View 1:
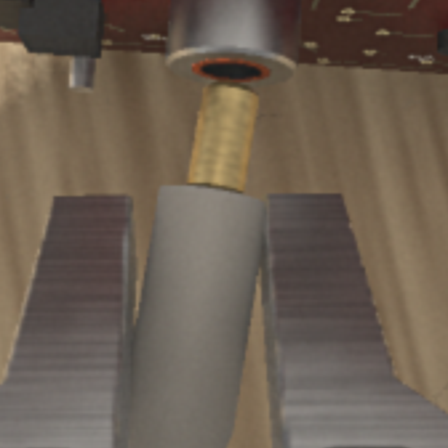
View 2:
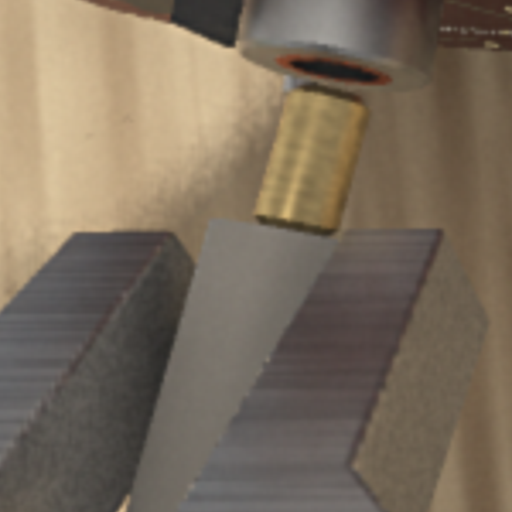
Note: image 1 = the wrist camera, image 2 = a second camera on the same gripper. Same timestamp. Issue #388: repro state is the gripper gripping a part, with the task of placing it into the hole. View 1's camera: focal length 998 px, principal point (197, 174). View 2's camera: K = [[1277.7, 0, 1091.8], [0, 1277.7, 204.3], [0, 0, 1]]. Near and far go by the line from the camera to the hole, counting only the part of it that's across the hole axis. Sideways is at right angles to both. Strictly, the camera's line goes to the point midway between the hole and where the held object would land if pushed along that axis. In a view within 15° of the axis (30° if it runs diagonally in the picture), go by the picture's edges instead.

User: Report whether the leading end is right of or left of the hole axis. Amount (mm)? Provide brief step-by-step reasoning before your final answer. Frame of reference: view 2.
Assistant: Leading end at (333, 91), hole at (335, 70)
Gap along the axis ≈ 1.6 mm
Pushed straight in, it lands at (337, 70)
Its miss has a component of 2.1 px right
Scale that way ≈ 15.48 px/mm
Offset = 2.1 / 15.48 = 0.1 mm
Answer: Right, 0.1 mm
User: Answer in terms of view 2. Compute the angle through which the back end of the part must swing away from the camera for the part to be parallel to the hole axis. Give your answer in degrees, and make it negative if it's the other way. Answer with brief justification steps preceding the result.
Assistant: If it were straight, the part would be seen about 79° from end-on
It's seen about 82° from end-on
Its back end leans 82 - 79 = 3° farther from the camera, so its leading end points closer to the camera
Answer: -3
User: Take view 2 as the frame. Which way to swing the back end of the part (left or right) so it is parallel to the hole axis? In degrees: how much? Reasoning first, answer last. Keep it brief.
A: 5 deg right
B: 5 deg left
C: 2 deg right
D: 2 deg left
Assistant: Leading end at (333, 91)
20 mm back along its center line: (260, 355)
If it were straight, that would be at (285, 358)
The difference has a component of 25.8 px left
At about 16.26 px/mm, that's 25.8 / 16.26 = 1.6 mm
Its back end leans asin(1.6 / 20) = 5° that way, so its leading end points right
Answer: A
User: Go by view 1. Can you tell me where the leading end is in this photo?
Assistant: (232, 86)
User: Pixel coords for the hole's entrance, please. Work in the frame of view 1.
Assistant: (231, 70)
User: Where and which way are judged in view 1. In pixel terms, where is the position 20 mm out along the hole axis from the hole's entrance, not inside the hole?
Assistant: (217, 276)
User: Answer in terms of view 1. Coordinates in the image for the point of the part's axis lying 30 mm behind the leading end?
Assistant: (180, 399)
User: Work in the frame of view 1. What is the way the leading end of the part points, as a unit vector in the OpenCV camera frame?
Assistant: [0.16, -0.97, 0.17]
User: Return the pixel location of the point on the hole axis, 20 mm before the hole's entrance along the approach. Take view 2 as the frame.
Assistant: (287, 335)
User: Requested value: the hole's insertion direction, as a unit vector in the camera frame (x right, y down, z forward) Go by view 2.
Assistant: [0.07, -0.98, 0.17]
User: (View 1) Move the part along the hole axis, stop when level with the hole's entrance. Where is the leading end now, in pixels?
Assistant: (233, 70)
